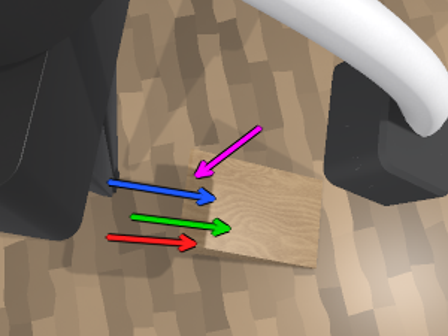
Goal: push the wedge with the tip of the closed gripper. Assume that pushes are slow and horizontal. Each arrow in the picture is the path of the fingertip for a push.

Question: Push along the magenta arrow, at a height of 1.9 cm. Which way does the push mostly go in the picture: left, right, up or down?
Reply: left

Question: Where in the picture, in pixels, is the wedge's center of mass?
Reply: (234, 210)

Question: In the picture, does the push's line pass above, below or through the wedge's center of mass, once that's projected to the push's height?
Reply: Above it

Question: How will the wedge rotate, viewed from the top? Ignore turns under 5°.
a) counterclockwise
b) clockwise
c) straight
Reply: a
